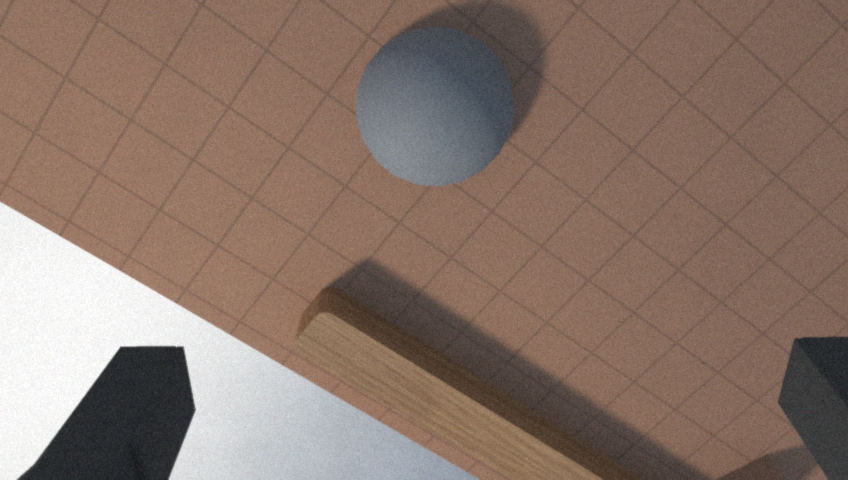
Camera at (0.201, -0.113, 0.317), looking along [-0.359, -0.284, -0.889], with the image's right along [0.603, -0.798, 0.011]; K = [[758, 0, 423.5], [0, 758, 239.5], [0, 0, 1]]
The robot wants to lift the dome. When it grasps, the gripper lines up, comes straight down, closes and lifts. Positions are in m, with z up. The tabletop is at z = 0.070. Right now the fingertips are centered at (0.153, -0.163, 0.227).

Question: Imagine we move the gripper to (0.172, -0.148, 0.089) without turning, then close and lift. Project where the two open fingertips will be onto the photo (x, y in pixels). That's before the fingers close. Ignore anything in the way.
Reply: (298, 23) and (597, 19)

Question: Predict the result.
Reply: The fingers miss it, and close on air.

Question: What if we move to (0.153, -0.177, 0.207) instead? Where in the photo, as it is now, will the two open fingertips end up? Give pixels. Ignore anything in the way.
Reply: (288, 345) and (786, 339)

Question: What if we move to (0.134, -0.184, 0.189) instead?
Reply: (280, 373) and (702, 367)
